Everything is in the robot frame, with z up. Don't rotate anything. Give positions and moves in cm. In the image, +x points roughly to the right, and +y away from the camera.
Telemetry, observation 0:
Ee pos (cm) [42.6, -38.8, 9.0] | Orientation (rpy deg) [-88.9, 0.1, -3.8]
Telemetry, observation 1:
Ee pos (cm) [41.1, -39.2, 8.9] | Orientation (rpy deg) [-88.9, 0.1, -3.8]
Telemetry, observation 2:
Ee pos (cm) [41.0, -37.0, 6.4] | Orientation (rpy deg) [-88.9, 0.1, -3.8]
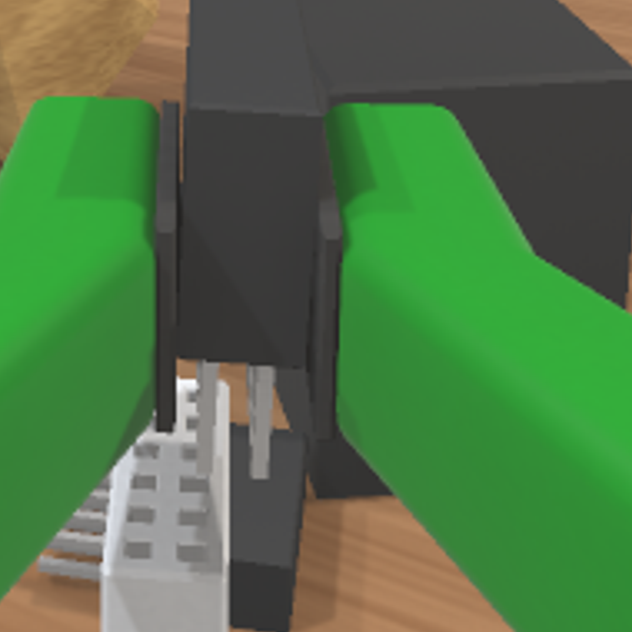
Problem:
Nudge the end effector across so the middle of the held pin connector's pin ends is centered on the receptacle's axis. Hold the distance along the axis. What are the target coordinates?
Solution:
[40.6, -36.9, 6.4]
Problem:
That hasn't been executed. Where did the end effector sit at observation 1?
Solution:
[41.1, -39.2, 8.9]
